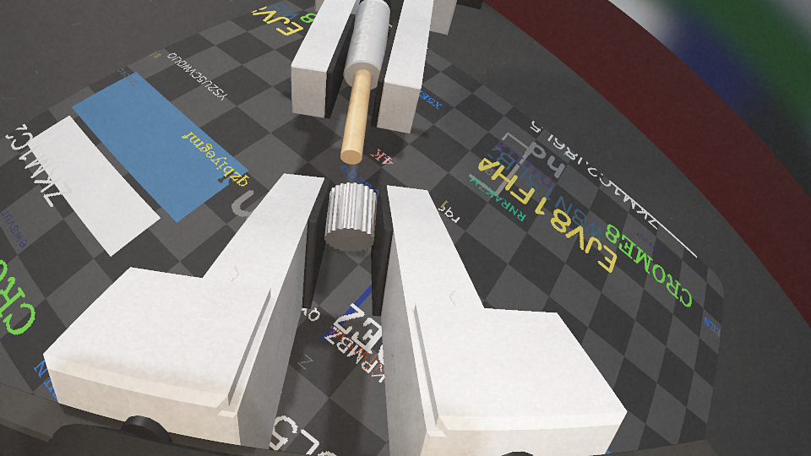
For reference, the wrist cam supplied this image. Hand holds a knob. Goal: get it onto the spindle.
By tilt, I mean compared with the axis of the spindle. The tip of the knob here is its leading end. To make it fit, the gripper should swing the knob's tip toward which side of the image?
Right

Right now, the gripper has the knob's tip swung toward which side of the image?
Left

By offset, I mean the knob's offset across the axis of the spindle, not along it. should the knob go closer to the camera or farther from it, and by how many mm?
closer to the camera, 7 mm

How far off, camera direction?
7 mm too far from the camera.
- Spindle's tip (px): [351, 157]
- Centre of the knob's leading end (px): [352, 196]
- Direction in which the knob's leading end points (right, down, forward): [0.00, -0.87, 0.50]
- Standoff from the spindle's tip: 9 mm
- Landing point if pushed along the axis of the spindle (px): [355, 172]
